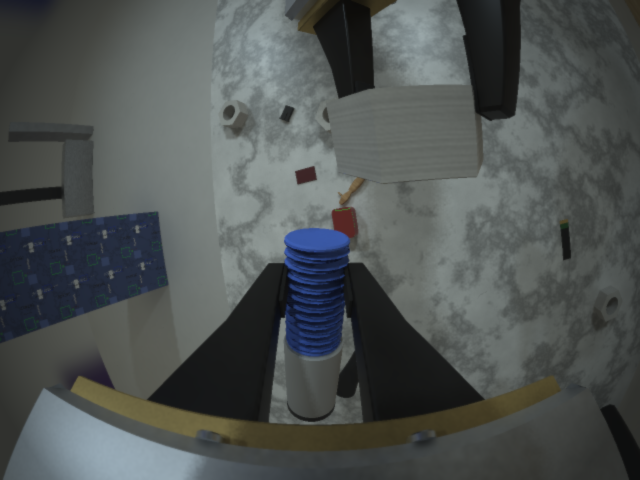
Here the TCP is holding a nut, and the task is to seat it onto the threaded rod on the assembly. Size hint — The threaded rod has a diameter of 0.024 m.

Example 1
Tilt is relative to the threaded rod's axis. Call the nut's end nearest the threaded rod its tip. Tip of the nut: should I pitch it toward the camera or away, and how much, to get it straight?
Toward, 8.9°
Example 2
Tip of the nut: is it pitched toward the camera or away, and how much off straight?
Away, 8.9°
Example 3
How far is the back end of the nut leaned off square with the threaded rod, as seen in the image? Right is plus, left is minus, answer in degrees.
-10.8°
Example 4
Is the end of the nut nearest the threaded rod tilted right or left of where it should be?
right
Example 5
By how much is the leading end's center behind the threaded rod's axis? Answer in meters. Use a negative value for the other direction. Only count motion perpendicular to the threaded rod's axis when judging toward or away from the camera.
-0.0098
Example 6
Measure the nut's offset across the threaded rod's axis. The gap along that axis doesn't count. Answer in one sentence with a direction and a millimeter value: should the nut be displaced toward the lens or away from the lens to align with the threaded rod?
It should be displaced 9.8 mm away from the lens.
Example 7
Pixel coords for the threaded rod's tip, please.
(317, 236)
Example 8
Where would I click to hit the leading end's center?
(414, 164)
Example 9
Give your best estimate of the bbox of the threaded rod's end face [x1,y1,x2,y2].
[286, 228, 348, 247]
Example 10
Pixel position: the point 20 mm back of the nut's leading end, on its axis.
(406, 95)
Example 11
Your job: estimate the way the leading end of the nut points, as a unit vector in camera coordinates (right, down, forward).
[0.18, 0.88, 0.43]
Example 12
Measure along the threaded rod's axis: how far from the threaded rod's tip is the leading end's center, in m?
0.0272 m
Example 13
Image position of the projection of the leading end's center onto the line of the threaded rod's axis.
(320, 157)
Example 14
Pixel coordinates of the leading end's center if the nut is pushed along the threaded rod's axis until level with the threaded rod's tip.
(403, 254)
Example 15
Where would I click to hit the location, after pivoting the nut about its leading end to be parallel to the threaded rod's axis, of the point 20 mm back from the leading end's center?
(417, 97)
